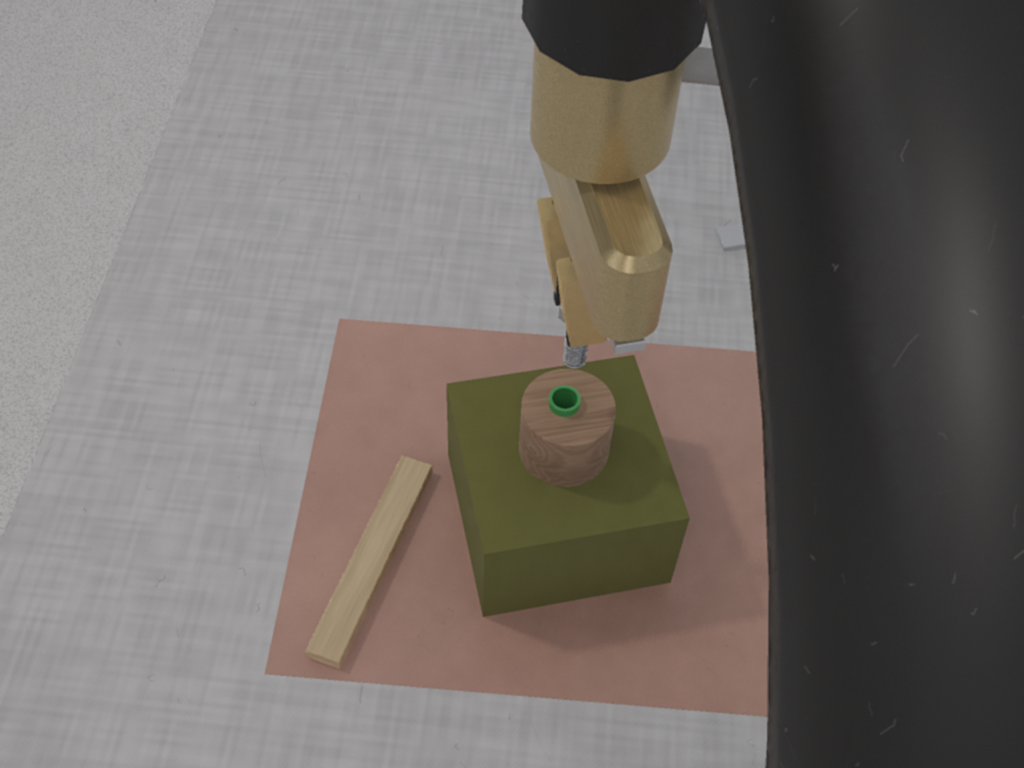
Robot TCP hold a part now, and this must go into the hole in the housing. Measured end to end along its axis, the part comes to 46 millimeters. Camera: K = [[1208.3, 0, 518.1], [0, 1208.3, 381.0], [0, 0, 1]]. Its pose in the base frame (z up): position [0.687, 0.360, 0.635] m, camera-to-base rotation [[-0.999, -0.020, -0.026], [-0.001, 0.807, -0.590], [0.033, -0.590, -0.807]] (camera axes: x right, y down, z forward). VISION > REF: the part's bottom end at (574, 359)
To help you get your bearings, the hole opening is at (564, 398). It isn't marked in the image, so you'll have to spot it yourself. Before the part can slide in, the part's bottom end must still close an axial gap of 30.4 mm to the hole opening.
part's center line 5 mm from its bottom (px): (575, 353)
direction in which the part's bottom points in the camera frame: [-0.03, 0.59, 0.81]
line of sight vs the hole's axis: 36°
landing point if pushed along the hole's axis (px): (570, 394)
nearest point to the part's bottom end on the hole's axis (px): (568, 363)
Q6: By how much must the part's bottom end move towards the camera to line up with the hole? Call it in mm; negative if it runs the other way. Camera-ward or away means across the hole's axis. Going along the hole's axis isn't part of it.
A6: 3
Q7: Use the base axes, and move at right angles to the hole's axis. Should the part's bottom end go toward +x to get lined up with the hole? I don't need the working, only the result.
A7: yes
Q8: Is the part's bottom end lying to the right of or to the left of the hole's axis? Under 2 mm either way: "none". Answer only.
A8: right
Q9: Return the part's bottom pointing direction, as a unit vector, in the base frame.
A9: [0.00, 0.00, -1.00]
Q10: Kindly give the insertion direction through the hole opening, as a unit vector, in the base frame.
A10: [0.00, 0.00, -1.00]
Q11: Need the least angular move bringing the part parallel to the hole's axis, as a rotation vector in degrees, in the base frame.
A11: [0, 0, 0]
